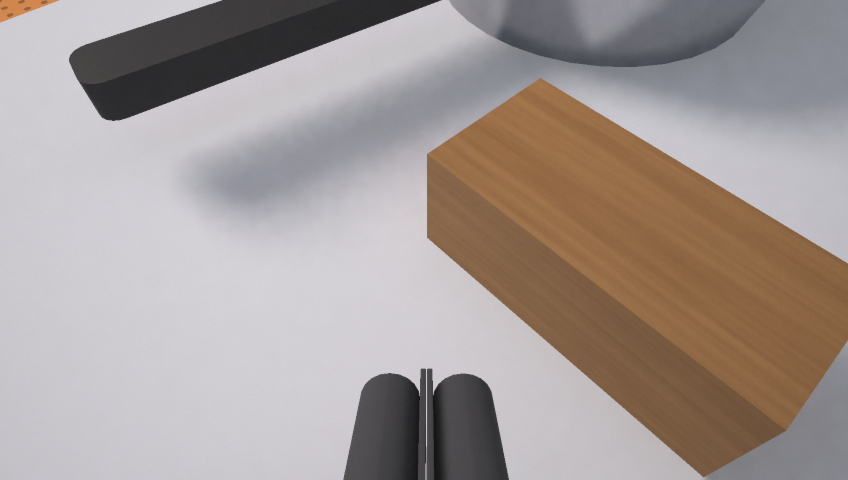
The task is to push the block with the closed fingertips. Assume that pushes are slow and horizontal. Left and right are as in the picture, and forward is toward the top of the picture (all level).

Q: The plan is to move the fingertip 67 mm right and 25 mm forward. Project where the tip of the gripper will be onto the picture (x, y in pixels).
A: (714, 309)

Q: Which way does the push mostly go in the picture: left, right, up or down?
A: right

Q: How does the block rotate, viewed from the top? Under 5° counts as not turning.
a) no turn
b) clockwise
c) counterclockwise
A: c

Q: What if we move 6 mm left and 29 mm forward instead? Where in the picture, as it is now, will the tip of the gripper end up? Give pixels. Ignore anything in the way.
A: (399, 293)
